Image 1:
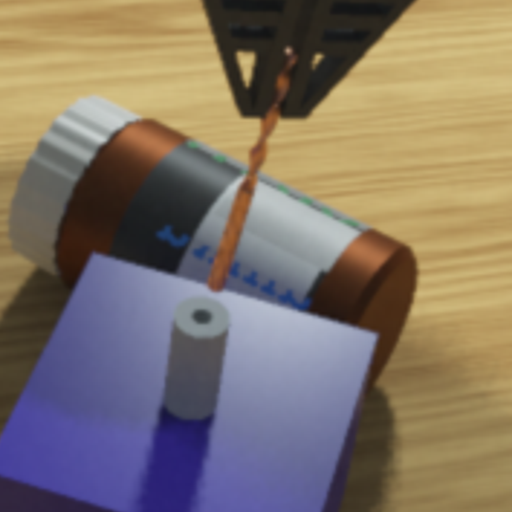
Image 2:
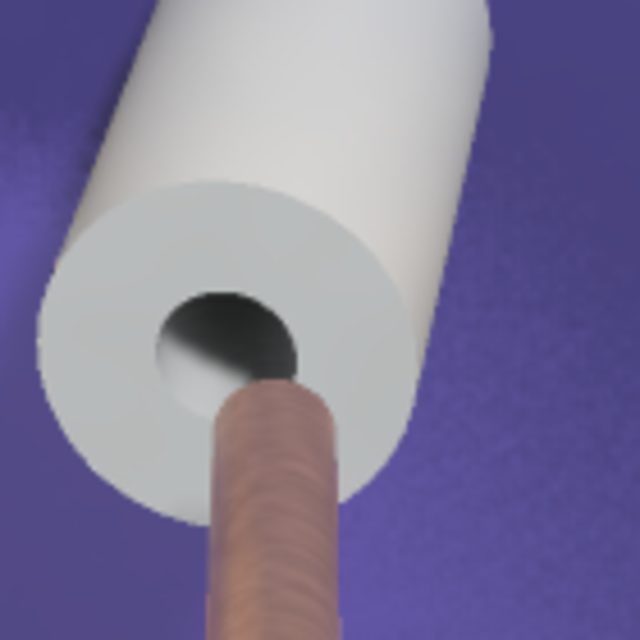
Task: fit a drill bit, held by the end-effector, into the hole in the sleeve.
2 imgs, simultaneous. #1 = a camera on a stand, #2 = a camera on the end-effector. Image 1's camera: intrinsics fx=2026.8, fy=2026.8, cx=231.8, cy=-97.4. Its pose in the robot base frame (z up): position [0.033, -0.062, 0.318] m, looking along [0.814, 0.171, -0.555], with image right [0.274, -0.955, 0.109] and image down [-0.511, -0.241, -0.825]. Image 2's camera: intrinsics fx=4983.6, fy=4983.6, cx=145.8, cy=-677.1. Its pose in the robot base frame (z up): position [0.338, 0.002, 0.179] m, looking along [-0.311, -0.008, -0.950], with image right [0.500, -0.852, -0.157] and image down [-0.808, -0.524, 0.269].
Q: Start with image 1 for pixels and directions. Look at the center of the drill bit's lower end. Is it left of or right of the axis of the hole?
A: Right

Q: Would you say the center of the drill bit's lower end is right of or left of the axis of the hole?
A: Right

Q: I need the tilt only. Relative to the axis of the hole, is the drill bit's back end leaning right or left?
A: Right

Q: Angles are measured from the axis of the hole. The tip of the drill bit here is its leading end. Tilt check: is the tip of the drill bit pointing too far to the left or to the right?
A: left

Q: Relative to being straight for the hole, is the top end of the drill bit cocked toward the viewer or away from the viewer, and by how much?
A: Away from the viewer, 2°

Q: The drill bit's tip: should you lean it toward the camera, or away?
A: away

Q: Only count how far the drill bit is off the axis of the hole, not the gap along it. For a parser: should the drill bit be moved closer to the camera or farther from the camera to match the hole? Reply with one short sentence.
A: It should be moved closer to the camera.

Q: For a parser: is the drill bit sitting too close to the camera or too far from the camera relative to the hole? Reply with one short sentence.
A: It is too far from the camera.
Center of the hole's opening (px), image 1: (202,316)
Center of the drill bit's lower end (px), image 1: (214,287)
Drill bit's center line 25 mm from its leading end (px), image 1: (249,178)
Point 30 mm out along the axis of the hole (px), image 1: (220,186)
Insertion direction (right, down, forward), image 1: [-0.11, 0.82, 0.55]
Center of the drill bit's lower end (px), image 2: (274,428)
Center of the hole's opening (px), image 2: (226,356)
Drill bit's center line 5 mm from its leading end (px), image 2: (273,535)
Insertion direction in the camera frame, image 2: [0.16, -0.27, 0.95]
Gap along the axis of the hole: 5.5 mm
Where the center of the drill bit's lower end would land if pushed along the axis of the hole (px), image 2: (303,324)
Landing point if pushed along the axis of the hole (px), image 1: (211,310)

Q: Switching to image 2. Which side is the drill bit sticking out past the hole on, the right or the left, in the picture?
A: right

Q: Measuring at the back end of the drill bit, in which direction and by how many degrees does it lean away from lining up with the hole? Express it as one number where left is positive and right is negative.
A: -7°

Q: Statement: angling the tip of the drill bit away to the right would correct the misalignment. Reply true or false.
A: true
